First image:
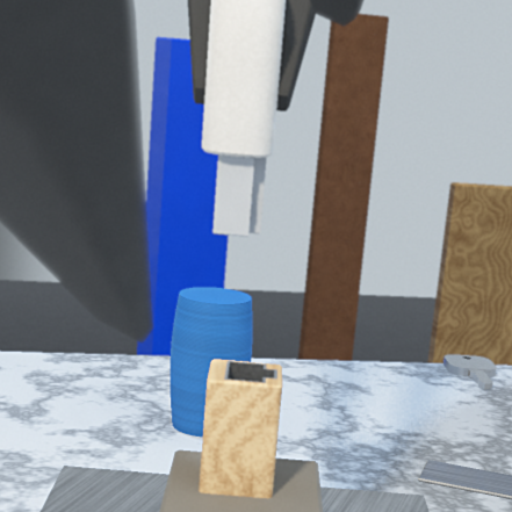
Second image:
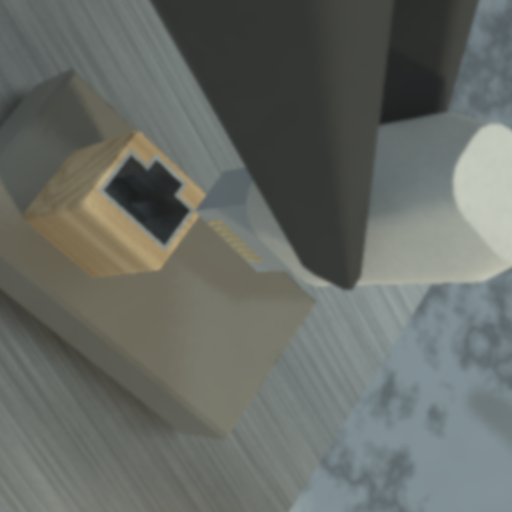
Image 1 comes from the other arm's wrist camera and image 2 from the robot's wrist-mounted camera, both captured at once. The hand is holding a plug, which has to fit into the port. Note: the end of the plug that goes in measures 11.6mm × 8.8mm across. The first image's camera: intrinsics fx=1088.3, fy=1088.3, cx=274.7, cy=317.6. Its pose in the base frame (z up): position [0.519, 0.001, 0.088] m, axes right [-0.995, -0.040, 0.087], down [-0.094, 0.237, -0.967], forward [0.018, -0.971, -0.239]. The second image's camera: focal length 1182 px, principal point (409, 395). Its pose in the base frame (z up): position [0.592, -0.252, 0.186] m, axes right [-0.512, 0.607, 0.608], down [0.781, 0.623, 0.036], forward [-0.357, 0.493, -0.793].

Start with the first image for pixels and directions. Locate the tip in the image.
(231, 229)
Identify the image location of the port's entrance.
(245, 371)
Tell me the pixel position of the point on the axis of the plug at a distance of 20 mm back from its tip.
(239, 124)
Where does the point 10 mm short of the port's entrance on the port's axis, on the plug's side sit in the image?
(250, 323)
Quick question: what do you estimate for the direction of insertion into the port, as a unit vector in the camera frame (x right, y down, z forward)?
[-0.09, 0.97, 0.24]
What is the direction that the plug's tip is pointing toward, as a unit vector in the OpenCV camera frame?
[-0.08, 0.96, 0.27]
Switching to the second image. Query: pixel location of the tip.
(239, 222)
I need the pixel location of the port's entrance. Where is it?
(147, 200)
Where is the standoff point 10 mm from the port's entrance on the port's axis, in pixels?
(178, 193)
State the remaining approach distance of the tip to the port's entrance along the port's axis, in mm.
29 mm
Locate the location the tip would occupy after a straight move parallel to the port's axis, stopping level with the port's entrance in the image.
(142, 238)
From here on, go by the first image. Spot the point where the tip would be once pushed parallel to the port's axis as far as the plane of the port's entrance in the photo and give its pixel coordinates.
(220, 373)
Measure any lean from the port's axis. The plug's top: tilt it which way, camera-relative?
Away from the camera.
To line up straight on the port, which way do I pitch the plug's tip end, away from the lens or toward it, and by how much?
Toward the lens, 2°
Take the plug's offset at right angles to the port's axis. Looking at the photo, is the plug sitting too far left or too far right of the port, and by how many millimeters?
Too far left, 5 mm
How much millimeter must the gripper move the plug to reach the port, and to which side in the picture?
5 mm to the right
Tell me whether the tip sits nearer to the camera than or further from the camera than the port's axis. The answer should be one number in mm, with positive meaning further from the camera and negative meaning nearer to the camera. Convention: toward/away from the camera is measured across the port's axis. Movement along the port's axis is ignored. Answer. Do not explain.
-3
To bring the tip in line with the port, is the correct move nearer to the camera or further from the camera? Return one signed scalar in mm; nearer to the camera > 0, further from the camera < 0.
-3
